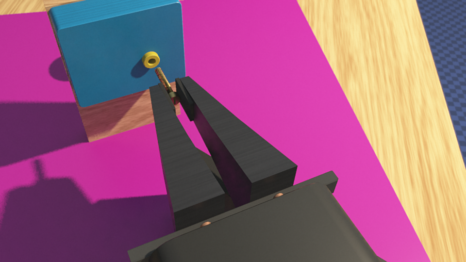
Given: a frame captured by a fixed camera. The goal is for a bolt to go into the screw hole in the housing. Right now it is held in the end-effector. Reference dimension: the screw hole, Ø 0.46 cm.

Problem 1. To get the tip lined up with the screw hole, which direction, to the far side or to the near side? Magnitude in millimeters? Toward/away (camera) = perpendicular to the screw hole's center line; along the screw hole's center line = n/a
0 mm

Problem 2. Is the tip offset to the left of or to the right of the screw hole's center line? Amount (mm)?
right, 1 mm
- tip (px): (157, 69)
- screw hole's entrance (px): (151, 61)
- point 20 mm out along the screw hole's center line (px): (163, 82)
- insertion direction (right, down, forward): [-0.43, -0.69, 0.58]
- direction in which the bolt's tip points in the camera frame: [-0.43, -0.70, 0.58]
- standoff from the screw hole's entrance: 9 mm
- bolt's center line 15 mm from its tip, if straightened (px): (166, 86)
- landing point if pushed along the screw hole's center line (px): (152, 60)
